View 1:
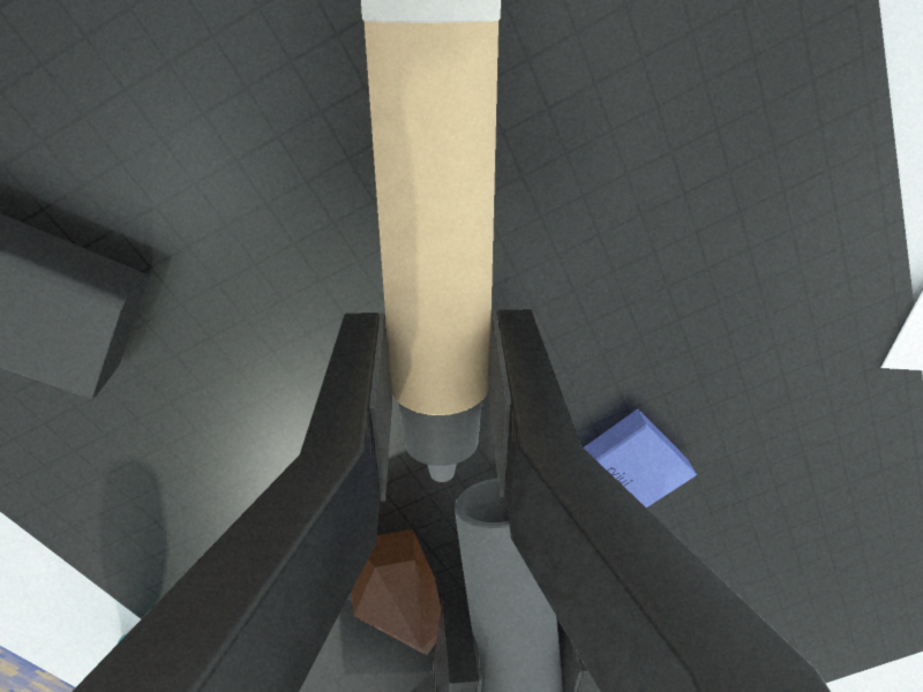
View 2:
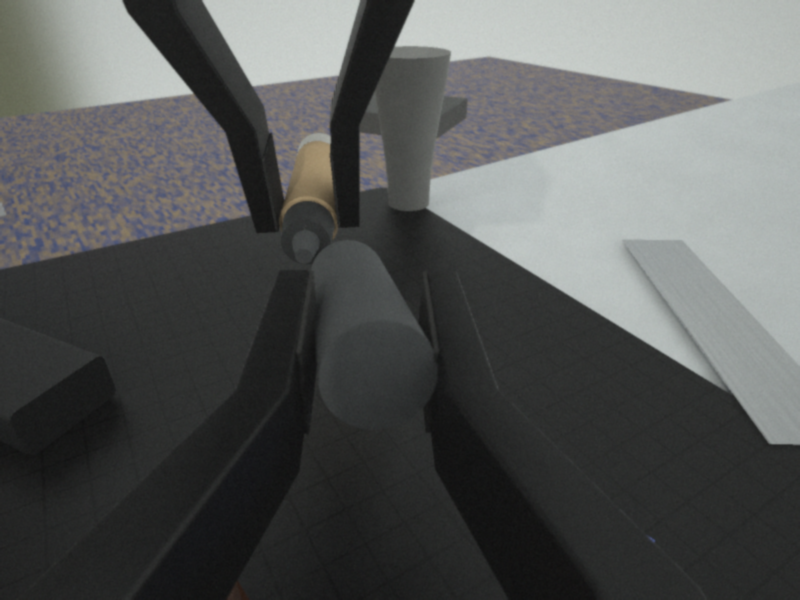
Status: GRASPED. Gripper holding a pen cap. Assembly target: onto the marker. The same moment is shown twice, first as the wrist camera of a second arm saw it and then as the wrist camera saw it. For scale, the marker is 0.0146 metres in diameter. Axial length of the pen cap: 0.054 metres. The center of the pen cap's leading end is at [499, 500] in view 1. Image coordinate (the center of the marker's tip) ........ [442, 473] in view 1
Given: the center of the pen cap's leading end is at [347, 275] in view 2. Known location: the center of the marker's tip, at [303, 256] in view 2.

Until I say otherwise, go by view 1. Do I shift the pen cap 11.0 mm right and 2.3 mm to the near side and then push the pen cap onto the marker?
No. That move goes the wrong way. Tilt the pen cap's rear end 7° left and 13° to the far side, pivoting on its leading end. Move the pen cap 11.0 mm left and 2.3 mm to the near side. Then guide it straight on.
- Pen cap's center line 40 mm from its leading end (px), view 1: [518, 662]
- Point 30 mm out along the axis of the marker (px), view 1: [444, 581]
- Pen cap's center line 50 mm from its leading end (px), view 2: [375, 363]
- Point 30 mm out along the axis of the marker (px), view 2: [292, 323]
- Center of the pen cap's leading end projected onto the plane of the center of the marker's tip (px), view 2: [347, 258]
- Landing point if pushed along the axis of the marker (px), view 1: [500, 466]
